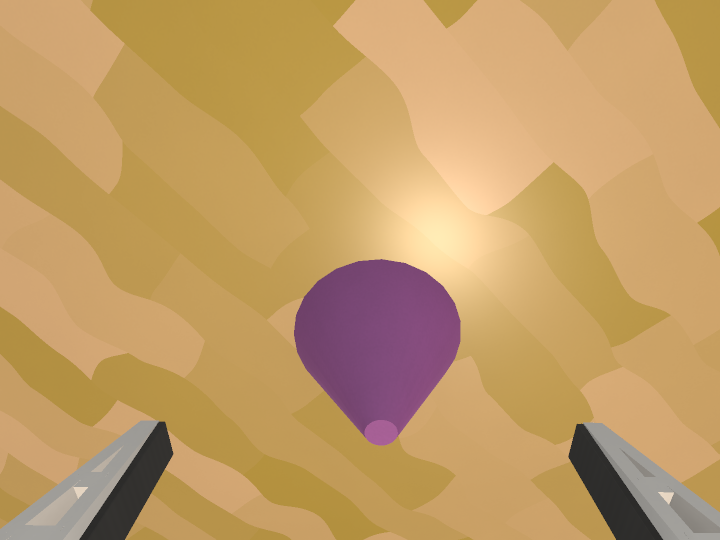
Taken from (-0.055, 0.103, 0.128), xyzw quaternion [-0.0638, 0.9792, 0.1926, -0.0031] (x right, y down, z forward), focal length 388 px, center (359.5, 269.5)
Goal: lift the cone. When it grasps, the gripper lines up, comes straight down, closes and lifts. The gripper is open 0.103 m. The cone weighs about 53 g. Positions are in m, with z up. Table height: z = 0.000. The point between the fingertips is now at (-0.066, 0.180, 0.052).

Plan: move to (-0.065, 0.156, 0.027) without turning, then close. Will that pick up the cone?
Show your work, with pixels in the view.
Open fingertips: (204, 309) and (554, 309)
Their height above the table: 0.027 m
Way in: clear.
Between the pads: nothing. They close 0.004 m to the side of it.
Answer: No
